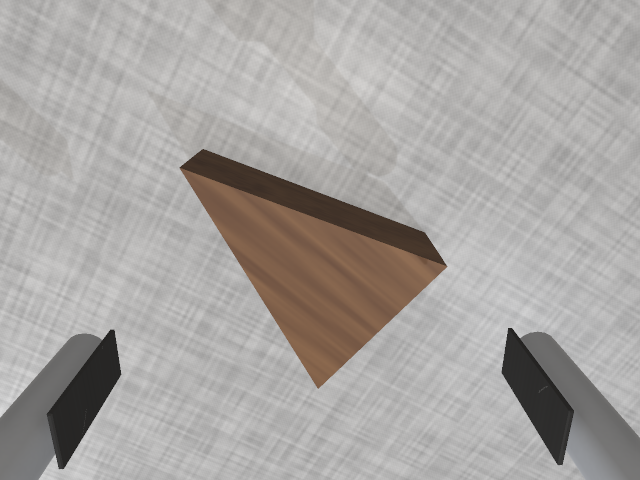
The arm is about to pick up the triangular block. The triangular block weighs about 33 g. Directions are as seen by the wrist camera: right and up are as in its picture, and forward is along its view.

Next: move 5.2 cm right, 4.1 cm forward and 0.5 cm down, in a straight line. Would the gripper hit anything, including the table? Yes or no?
Yes
